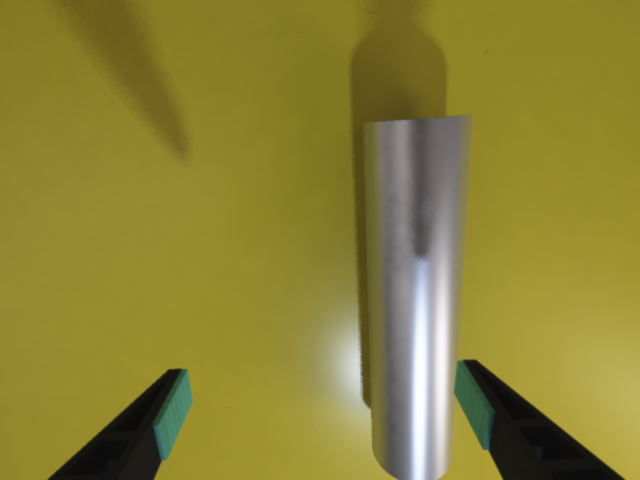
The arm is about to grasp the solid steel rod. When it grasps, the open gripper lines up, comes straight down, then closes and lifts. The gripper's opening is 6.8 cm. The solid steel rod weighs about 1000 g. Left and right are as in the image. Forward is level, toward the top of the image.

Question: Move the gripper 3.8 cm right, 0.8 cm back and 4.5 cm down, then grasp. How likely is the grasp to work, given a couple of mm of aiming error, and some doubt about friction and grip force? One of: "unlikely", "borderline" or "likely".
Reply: borderline

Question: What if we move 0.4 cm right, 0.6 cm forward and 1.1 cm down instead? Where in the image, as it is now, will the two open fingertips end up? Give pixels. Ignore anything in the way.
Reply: (215, 338) and (457, 331)

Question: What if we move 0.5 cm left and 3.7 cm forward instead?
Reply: (150, 250) and (452, 241)

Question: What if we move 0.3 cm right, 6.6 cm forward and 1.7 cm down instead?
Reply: (194, 113) and (472, 105)

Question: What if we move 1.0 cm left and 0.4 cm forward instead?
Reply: (147, 372) and (415, 363)

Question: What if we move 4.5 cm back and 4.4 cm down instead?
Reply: (238, 401) and (403, 396)

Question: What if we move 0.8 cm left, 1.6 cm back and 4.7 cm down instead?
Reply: (213, 334) and (385, 328)

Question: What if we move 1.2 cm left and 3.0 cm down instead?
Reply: (186, 322) and (387, 315)

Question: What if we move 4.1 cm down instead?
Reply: (227, 307) and (413, 301)
